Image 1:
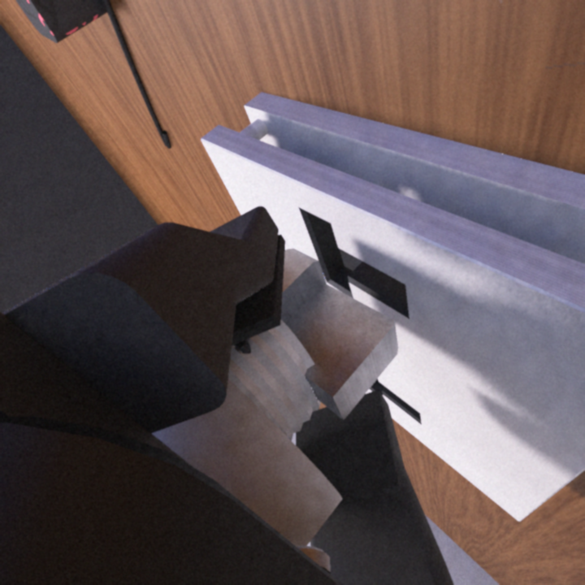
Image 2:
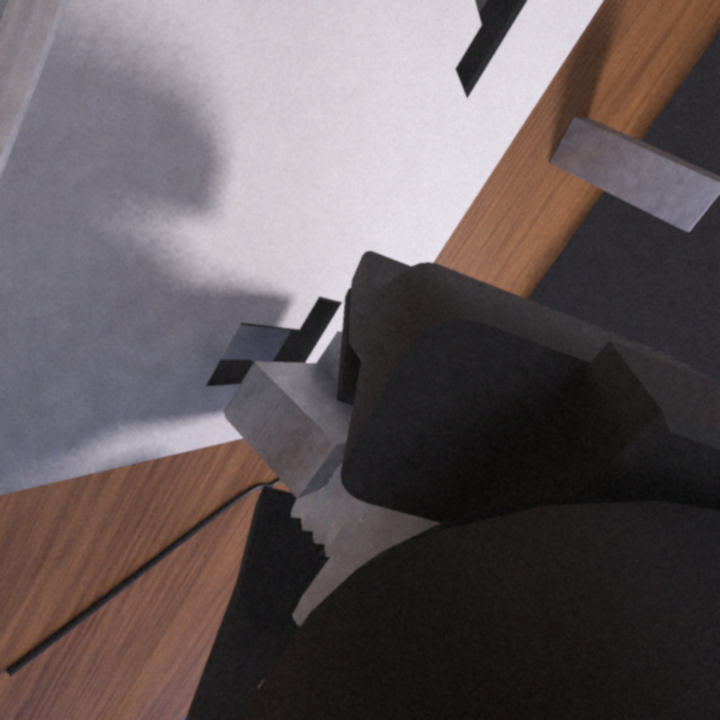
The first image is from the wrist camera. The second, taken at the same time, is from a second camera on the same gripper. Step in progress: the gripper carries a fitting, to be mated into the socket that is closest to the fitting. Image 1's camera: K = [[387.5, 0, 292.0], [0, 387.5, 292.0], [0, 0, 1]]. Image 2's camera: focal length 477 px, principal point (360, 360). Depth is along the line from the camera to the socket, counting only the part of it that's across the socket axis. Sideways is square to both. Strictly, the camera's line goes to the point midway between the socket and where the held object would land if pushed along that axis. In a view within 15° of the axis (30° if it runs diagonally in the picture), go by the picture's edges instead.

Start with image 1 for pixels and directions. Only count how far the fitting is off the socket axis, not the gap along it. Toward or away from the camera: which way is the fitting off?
Toward the camera

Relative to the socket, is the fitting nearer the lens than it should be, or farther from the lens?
Nearer

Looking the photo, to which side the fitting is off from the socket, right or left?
Right

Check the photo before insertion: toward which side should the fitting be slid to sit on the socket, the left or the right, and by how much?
The left, 4.3 mm

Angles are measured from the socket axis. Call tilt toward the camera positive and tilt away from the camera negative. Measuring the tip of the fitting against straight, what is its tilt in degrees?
-4°

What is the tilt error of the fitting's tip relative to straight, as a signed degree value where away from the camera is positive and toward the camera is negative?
+4°

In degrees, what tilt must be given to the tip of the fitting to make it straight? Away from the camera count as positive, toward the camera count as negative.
-4°
